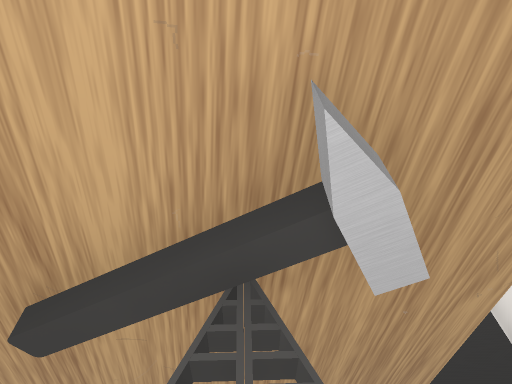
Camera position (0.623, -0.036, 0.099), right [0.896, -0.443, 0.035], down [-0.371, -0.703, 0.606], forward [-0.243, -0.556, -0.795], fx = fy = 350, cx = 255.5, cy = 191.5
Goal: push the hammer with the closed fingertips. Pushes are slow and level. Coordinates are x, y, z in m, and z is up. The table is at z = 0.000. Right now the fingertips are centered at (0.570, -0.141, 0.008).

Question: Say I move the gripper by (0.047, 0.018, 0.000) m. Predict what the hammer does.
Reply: It slides, and turns clockwise by about 25° (seen from above).

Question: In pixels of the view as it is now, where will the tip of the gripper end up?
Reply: (339, 215)

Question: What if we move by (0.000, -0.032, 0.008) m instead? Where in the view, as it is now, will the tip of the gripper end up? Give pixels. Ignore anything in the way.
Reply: (277, 341)

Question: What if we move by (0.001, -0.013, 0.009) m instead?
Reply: (260, 320)

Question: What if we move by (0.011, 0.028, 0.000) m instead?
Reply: (235, 233)

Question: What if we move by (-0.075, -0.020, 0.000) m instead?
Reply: (126, 354)
